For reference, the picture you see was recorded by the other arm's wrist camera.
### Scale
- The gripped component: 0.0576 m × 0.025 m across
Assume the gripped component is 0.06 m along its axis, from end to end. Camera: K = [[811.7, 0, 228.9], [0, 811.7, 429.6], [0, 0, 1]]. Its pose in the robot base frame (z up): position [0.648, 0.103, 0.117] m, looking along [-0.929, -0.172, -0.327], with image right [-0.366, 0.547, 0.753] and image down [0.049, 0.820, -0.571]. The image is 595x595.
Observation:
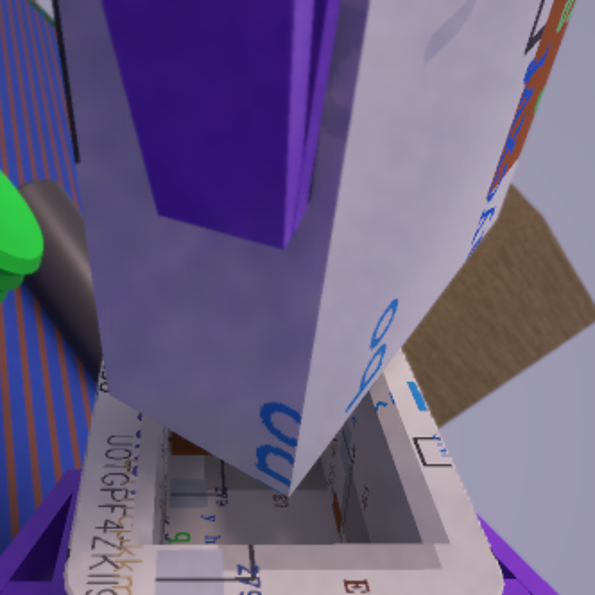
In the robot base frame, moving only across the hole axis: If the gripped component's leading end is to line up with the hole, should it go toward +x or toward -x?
+x

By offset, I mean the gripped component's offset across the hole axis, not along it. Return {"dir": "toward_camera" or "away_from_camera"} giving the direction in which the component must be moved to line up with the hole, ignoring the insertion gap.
{"dir": "toward_camera"}

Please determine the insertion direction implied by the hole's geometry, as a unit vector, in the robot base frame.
[-0.47, 0.57, -0.68]

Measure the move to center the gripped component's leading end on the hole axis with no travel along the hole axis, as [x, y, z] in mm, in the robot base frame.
[5.5, -1.6, -5.1]

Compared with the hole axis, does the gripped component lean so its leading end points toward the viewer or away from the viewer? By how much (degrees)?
away, 19 degrees

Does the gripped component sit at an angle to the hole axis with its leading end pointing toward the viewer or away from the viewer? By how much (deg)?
away, 19 degrees

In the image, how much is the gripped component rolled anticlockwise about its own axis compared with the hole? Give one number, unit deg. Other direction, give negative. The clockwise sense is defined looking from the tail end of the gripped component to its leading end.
-36

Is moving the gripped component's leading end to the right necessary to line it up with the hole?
no

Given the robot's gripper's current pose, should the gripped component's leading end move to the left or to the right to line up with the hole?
left

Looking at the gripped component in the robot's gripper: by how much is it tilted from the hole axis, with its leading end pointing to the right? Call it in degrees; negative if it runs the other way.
-2

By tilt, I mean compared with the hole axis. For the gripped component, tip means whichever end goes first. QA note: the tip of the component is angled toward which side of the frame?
Left

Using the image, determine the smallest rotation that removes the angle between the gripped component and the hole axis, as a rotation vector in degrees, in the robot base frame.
[7, -11, -14]

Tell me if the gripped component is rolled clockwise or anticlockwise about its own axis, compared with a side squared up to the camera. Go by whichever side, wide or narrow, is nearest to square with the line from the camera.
clockwise
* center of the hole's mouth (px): [266, 380]
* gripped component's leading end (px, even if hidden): [321, 302]
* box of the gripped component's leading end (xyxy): [118, 165, 488, 493]
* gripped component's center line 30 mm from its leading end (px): [356, 90]
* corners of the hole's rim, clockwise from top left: [165, 285], [338, 287], [426, 531], [151, 531]
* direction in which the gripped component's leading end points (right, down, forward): [-0.03, 0.59, 0.80]
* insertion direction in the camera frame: [-0.03, 0.83, 0.56]
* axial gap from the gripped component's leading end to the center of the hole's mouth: 10.1 mm
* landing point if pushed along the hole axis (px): [314, 368]
